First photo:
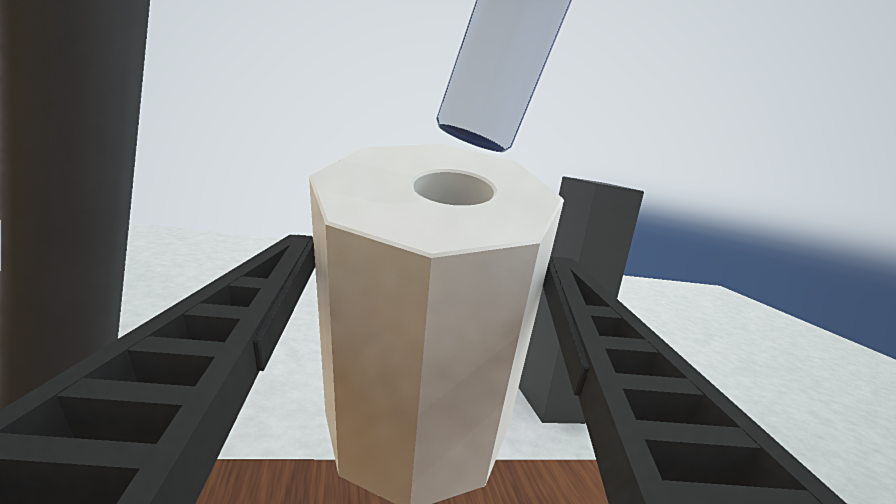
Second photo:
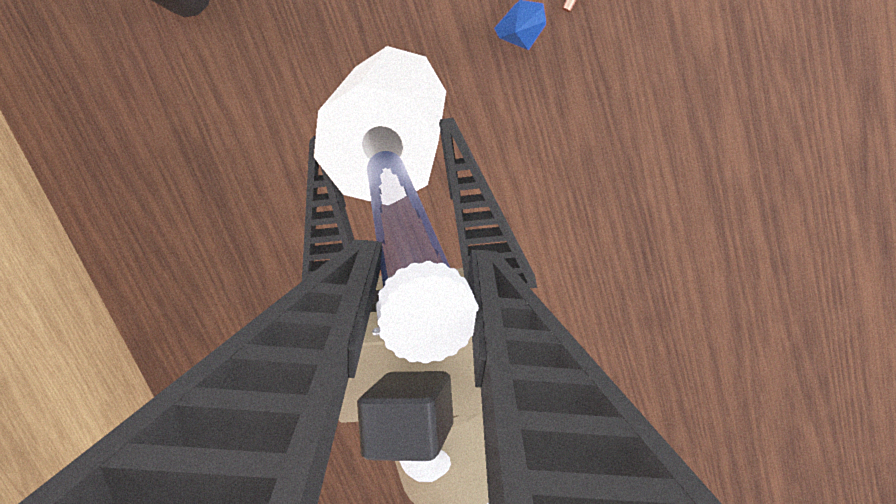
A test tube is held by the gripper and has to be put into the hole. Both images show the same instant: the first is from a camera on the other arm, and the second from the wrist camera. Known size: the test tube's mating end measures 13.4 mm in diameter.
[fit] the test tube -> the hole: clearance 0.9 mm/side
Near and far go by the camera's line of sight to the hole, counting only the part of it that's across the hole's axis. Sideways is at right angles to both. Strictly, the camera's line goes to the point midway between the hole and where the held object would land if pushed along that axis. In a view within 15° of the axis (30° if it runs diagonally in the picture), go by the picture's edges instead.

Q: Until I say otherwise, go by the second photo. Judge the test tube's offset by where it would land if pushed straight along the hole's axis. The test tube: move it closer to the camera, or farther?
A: Closer
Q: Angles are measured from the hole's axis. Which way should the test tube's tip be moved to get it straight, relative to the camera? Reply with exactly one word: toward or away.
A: toward
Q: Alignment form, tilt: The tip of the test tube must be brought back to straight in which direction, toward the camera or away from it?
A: The tip must be brought back 14.2° toward the camera.
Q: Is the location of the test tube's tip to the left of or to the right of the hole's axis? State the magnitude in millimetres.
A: right, 4 mm
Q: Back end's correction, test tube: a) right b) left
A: b
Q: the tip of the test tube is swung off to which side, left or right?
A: left
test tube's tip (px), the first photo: (472, 137)
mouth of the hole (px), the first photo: (453, 185)
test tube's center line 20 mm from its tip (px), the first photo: (519, 11)
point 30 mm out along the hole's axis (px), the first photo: (472, 6)
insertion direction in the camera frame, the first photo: [-0.09, 0.84, 0.53]
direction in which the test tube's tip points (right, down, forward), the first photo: [-0.34, 0.86, 0.39]
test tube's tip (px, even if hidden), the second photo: (385, 169)
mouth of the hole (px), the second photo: (382, 146)
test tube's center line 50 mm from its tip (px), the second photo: (399, 216)
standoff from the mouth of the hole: 11 mm
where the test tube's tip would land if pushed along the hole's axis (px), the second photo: (390, 157)
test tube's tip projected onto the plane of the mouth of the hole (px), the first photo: (464, 197)
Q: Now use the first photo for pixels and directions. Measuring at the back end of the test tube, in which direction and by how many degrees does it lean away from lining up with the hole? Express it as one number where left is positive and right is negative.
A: -14.0°
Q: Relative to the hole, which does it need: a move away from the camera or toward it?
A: away
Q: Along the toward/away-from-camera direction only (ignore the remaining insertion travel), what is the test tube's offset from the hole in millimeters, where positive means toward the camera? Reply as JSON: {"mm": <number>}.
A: {"mm": 4}
